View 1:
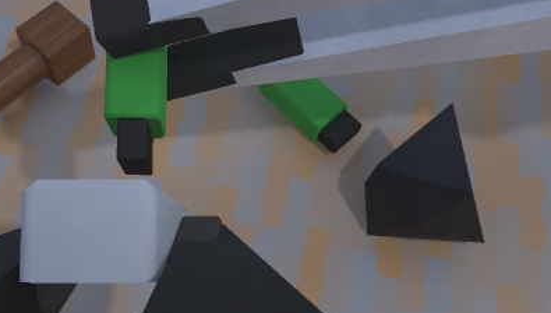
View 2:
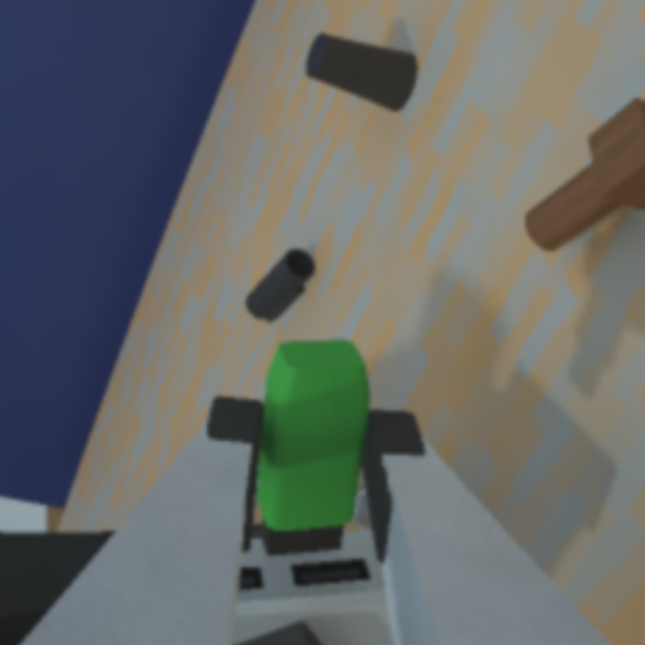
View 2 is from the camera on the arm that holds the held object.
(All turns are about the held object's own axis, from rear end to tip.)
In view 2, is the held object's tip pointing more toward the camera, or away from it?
away

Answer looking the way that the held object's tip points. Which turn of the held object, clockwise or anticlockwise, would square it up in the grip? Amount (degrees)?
clockwise, 15°

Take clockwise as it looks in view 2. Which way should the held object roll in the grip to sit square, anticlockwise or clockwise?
clockwise
